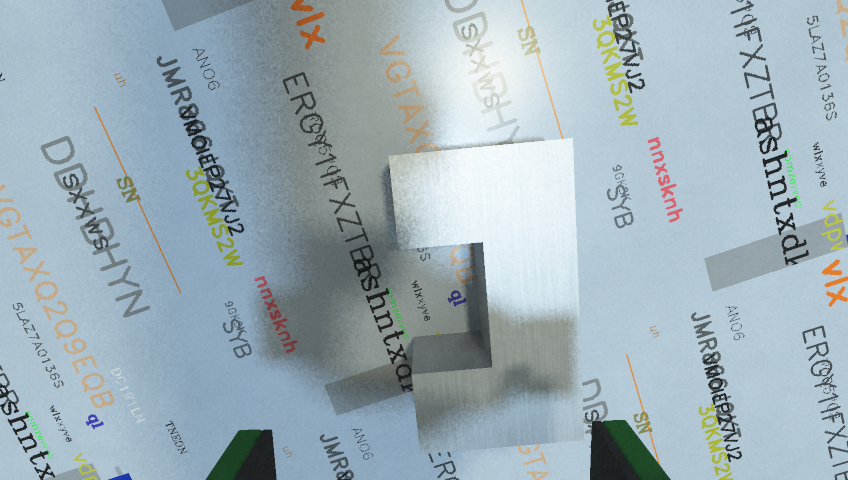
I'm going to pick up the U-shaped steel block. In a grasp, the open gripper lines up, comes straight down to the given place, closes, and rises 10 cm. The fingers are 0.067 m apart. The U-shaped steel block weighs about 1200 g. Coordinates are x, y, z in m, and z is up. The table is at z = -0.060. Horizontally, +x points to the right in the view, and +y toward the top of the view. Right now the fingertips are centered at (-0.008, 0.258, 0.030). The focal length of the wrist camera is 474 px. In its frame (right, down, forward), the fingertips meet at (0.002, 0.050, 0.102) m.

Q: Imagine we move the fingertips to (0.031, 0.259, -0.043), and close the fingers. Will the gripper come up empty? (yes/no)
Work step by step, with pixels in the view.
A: Open fingertips: (444, 340) and (627, 335)
Their height above the table: 0.017 m
Way in: a finger hits the U-shaped steel block at (445, 370).
Answer: yes

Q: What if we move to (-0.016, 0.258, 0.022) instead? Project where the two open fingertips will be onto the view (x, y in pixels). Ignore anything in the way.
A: (252, 452) and (541, 444)
